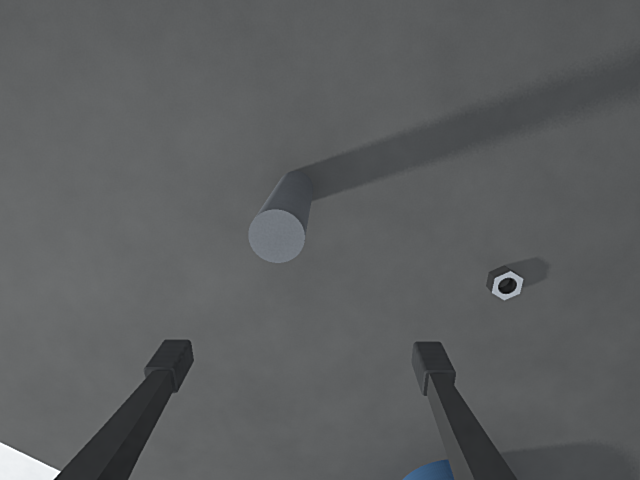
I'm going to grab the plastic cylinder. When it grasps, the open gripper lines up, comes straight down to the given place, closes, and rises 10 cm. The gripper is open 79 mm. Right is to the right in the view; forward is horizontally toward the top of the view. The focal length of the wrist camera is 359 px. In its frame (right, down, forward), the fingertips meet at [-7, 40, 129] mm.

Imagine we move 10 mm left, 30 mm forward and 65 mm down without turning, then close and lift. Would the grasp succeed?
Yes.

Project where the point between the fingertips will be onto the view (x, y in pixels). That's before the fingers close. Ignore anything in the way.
[289, 219]

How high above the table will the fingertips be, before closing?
60 mm
